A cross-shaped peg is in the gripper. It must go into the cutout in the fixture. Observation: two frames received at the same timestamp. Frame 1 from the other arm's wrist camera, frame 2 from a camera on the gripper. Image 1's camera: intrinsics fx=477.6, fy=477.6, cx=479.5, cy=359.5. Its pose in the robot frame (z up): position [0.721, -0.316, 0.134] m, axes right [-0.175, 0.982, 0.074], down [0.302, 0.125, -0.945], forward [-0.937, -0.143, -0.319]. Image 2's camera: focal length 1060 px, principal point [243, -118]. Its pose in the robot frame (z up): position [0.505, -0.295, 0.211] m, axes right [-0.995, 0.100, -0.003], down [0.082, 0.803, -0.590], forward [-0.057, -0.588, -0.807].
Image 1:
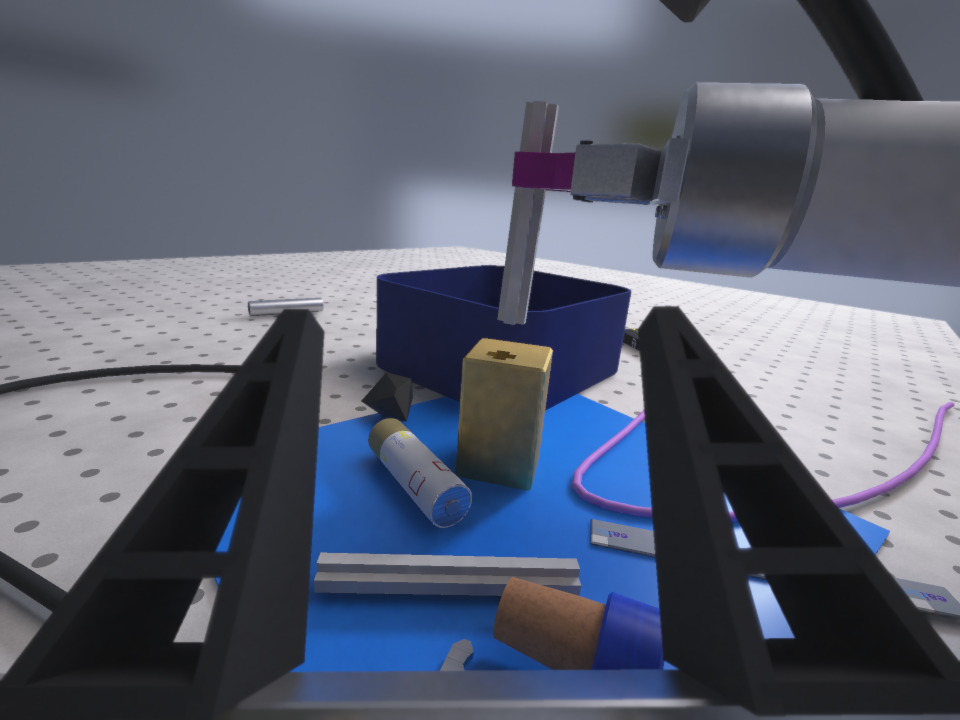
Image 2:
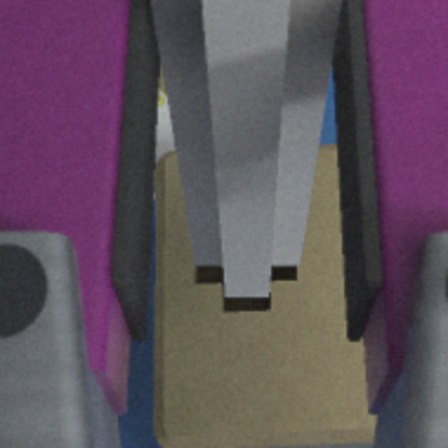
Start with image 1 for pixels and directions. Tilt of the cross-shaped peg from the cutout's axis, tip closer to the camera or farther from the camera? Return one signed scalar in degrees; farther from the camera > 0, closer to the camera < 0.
+0.6

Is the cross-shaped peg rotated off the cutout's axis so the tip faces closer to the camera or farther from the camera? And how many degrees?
farther, 0.6°

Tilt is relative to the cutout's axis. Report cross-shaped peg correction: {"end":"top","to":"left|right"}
{"end":"top","to":"left"}

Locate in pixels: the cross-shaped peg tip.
[511, 321]

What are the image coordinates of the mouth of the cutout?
[501, 355]

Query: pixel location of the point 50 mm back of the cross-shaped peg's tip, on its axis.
[527, 211]

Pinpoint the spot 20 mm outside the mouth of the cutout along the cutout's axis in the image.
[504, 314]

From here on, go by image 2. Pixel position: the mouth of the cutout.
[245, 258]

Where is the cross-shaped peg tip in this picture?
[247, 243]

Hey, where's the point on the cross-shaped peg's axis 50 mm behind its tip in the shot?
[246, 80]

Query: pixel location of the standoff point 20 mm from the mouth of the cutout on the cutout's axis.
[244, 208]

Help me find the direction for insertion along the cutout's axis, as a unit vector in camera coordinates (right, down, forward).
[0.00, 0.59, 0.81]

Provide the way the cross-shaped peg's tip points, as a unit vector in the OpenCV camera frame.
[0.00, 0.55, 0.83]

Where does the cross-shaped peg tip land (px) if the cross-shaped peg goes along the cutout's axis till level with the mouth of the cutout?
[247, 283]

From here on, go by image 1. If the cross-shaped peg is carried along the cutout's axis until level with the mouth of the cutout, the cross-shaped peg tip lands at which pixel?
[508, 356]

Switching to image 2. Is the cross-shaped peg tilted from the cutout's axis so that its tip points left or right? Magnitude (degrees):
right, 0.1°
